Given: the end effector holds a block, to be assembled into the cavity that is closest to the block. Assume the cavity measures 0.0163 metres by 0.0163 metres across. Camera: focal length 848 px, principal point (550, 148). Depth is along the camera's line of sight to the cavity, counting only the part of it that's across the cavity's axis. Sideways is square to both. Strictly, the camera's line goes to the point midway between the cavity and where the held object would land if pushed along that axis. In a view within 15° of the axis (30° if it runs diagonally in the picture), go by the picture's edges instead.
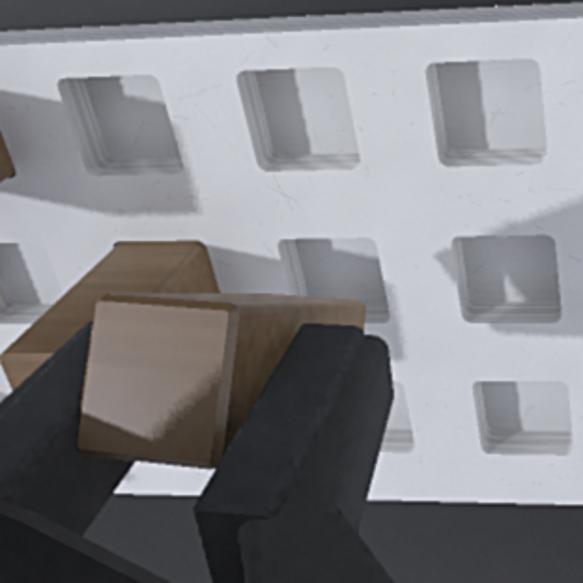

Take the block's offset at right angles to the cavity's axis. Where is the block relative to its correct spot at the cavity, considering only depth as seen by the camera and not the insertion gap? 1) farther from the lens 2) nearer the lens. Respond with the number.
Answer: 2
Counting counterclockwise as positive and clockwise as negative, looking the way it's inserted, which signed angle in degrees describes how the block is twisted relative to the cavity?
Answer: -4°
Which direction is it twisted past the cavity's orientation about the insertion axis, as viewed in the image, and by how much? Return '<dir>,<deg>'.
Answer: clockwise,4
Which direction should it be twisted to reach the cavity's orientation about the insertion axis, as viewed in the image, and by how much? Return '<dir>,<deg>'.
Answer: counterclockwise,4
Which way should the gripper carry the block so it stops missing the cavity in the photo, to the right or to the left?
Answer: It should carry it to the left.
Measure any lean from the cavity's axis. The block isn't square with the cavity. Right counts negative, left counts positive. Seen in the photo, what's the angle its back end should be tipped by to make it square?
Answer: -21°
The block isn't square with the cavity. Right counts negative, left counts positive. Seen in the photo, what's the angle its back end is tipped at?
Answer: 21°
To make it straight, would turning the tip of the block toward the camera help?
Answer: Yes
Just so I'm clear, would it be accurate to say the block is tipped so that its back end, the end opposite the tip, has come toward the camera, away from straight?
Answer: Yes
